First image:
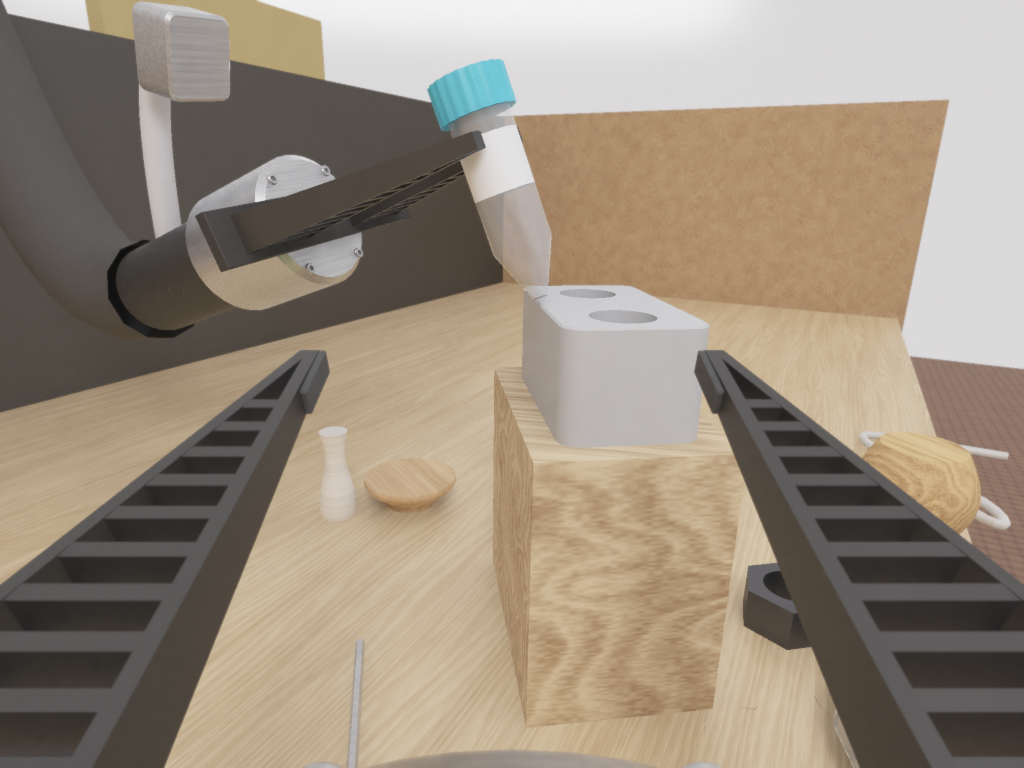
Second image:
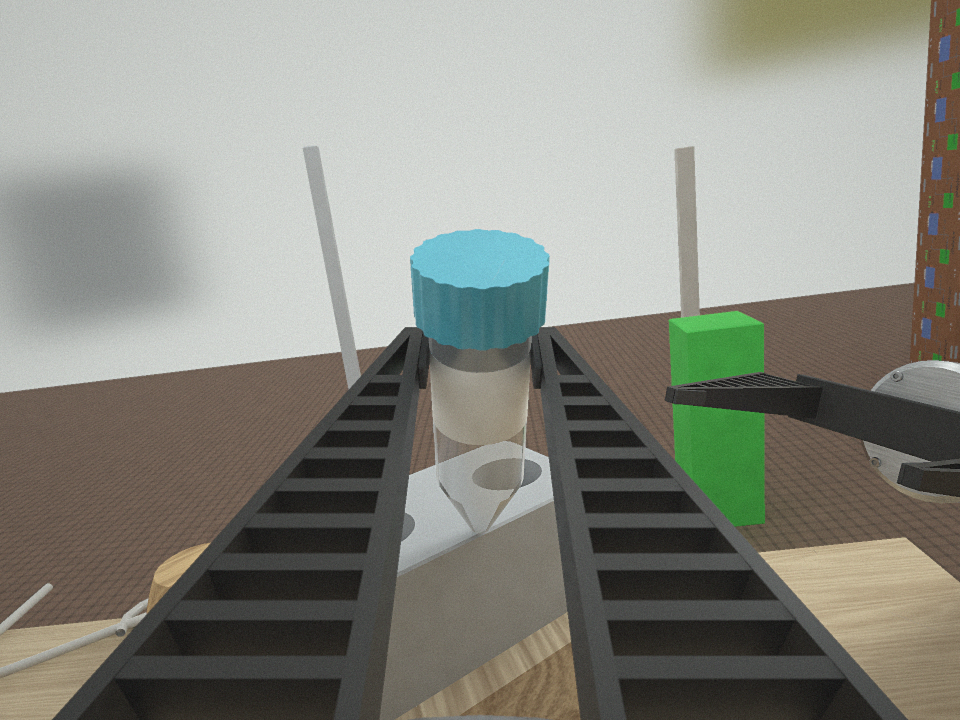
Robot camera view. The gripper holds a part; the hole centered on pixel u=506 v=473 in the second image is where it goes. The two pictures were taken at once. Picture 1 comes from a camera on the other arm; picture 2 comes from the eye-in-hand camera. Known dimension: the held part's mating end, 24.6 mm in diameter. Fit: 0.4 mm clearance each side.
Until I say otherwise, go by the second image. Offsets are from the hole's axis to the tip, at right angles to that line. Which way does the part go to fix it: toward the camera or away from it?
Away from the camera, 37.8 mm.
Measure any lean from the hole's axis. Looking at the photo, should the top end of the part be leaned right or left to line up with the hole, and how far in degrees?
Left, 6°
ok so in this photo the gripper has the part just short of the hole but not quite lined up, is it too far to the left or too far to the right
too far to the left
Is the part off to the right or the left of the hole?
It's off to the left.
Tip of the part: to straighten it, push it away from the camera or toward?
Toward
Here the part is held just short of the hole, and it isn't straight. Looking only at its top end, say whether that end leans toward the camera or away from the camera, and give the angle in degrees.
Toward the camera, 20°
